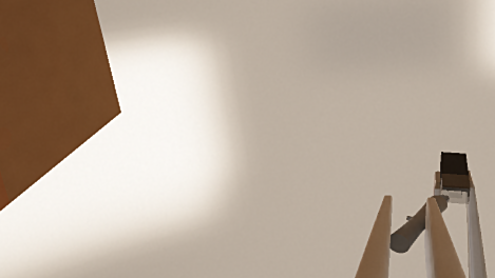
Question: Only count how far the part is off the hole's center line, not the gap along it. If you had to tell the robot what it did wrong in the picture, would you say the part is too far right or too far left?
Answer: I'd say it's too far left.

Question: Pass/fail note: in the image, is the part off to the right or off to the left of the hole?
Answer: Off to the left

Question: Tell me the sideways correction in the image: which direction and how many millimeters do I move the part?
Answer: Right, 3.1 mm

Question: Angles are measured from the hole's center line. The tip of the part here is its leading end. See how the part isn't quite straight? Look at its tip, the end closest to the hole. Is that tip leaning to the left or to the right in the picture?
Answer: Right

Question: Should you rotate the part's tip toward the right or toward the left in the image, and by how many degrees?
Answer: Toward the left, 18.1°

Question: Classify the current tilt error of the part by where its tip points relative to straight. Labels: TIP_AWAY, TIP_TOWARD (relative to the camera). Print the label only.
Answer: TIP_AWAY
